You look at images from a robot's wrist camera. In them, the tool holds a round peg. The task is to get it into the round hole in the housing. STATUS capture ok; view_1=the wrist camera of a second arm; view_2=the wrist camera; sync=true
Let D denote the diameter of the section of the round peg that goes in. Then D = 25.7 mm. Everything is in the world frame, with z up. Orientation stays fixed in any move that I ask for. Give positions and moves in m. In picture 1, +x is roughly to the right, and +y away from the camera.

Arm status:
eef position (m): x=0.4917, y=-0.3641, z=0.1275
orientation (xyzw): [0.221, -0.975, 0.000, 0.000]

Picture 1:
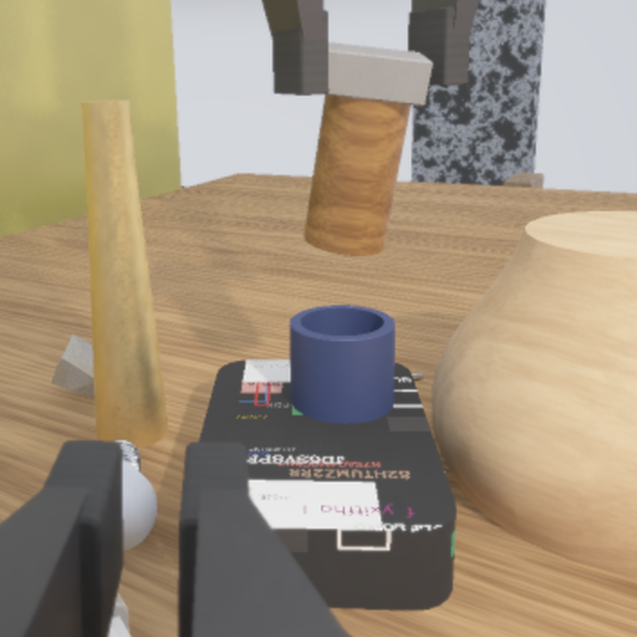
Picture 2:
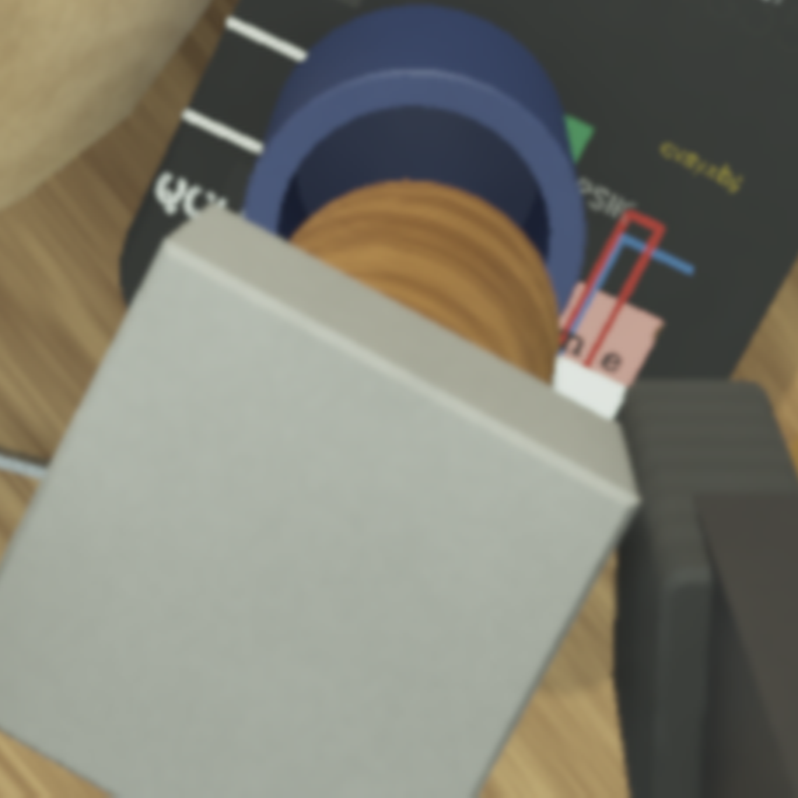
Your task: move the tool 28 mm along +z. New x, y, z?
x=0.4917, y=-0.3641, z=0.1555
